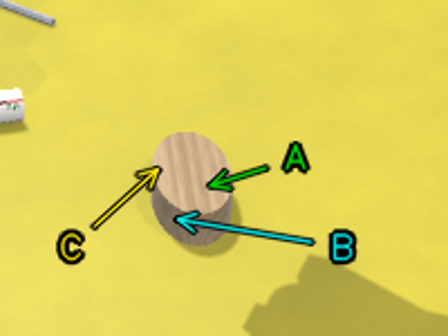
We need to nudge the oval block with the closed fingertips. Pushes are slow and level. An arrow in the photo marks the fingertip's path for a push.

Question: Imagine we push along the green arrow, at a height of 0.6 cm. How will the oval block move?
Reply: It slides along with almost no turn.
